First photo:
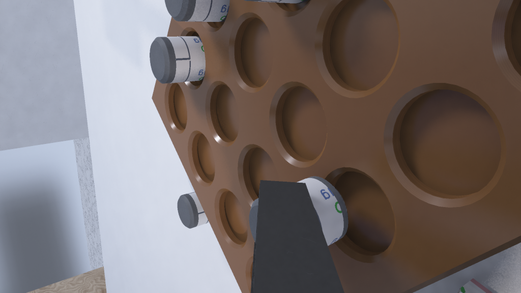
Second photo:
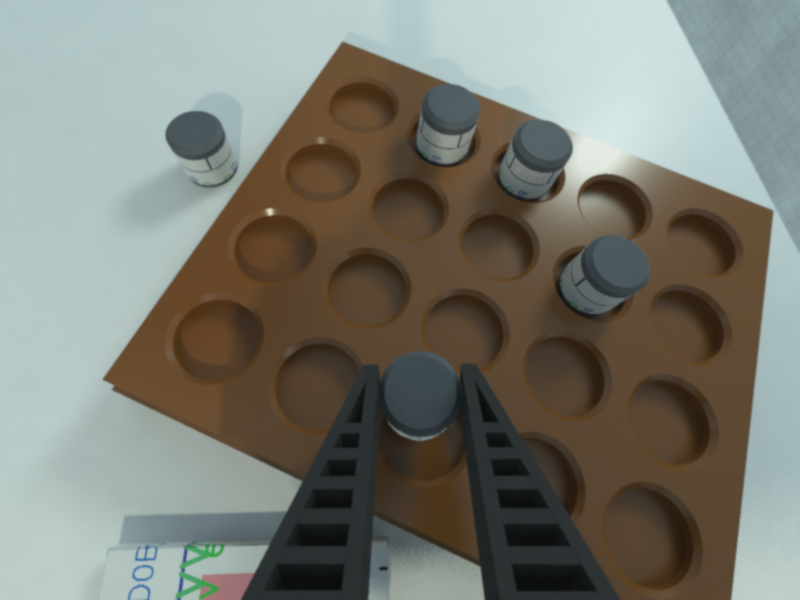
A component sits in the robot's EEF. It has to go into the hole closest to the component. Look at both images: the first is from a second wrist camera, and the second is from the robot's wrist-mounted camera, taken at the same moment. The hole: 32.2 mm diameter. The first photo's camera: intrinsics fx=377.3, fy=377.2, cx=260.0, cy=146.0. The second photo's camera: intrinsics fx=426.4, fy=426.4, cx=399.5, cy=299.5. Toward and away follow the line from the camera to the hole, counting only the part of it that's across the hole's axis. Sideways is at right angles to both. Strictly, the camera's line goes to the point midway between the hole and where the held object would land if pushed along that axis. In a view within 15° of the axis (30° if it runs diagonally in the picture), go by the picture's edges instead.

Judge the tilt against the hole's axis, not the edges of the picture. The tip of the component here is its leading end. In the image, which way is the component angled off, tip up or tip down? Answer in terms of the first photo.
Tip up
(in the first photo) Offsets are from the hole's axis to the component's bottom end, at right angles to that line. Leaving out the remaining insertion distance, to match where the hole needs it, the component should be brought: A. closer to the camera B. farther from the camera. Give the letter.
A
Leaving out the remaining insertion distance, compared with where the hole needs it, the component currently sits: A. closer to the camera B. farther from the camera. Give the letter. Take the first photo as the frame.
B
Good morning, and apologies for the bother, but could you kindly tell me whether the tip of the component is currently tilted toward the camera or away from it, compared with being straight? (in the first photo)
Toward
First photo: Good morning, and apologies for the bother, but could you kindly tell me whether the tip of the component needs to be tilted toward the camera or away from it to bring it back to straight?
Away
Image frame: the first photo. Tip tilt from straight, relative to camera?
5° toward the camera.
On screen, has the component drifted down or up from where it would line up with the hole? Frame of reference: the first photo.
Up
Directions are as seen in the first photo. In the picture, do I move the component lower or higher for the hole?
Move it lower in the picture.
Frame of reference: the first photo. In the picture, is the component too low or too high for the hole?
It's too high in the picture.
